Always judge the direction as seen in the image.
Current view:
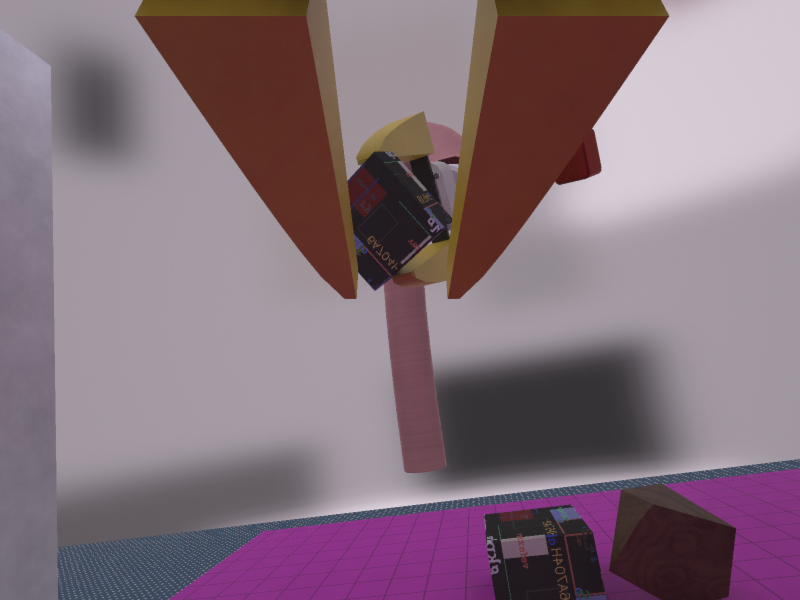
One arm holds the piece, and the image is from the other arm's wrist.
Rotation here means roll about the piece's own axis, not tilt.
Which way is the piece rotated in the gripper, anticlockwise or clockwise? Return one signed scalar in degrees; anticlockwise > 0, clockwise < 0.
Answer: 27

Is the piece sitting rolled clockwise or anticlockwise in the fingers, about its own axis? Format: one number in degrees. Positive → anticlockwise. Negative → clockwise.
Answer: 27
